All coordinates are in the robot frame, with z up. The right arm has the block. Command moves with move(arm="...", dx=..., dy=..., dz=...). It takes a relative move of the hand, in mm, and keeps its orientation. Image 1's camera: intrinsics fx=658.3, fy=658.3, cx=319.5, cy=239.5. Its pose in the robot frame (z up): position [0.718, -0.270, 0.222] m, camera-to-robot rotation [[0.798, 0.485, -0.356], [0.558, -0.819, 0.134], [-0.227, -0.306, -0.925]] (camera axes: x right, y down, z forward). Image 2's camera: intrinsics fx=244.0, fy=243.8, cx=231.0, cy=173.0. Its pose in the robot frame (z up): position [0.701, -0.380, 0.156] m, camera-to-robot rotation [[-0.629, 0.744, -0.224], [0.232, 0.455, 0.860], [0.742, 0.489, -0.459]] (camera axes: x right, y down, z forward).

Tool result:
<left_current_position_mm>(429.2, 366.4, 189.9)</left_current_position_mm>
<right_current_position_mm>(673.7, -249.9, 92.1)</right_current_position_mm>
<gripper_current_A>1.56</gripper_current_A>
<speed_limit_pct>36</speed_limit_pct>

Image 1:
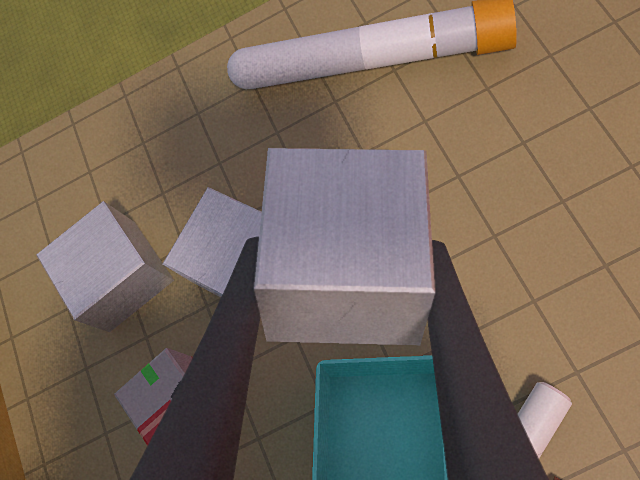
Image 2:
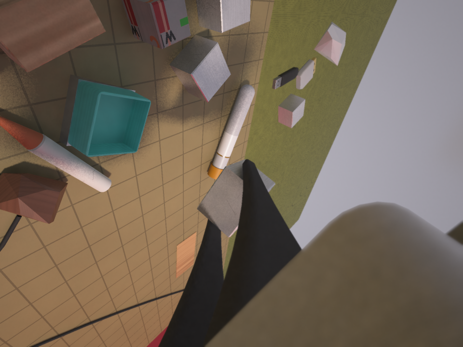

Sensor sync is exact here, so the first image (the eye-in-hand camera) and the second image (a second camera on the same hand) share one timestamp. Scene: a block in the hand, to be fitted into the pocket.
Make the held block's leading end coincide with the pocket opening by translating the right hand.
move(arm="right", dx=12.6, dy=-23.6, dz=-67.5)

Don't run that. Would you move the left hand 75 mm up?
move(arm="left", dx=0.0, dy=0.0, dz=75.0)
